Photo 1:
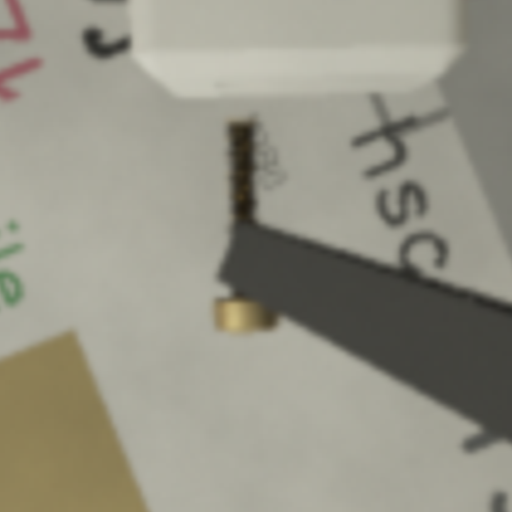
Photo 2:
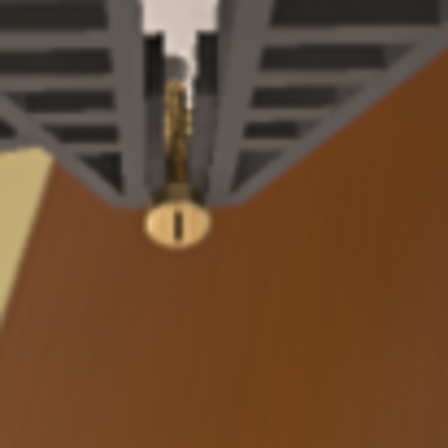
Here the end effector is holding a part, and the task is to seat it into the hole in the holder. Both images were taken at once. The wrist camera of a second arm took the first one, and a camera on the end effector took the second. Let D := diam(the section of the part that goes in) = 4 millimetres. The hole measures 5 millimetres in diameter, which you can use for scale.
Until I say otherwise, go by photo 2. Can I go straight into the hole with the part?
Yes. It's lined up and straight, so slide it straight in.
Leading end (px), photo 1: x=241, y=119
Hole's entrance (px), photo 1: x=240, y=86
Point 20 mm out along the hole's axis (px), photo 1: x=245, y=267
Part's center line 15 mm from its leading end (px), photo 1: x=244, y=255
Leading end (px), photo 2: x=173, y=92
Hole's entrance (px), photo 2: x=172, y=73
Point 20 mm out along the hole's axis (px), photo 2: x=176, y=184
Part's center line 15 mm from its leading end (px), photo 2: x=176, y=176
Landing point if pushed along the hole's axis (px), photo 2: x=172, y=73
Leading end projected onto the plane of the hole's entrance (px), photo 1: x=240, y=86
